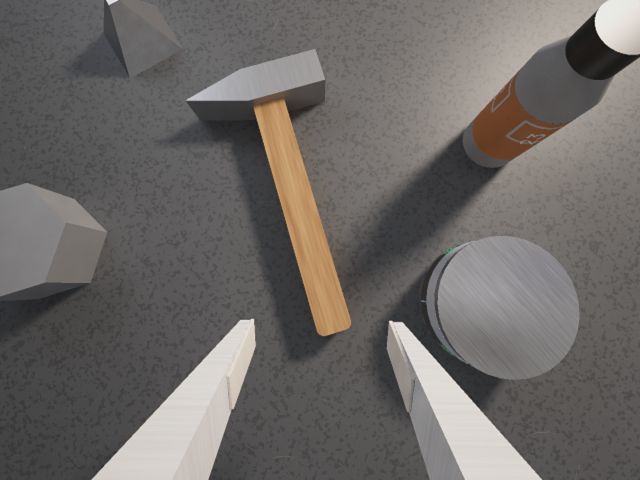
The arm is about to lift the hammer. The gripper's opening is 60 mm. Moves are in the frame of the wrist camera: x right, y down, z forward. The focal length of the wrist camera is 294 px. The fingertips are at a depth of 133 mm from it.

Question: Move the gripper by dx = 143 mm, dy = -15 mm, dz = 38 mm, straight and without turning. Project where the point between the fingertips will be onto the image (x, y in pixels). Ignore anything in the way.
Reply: (566, 286)

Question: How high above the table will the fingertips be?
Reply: 43 mm

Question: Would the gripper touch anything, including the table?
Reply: No.

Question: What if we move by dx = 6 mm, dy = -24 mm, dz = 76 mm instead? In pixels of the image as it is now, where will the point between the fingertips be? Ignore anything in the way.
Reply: (328, 265)

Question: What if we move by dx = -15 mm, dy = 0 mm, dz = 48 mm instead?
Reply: (295, 308)
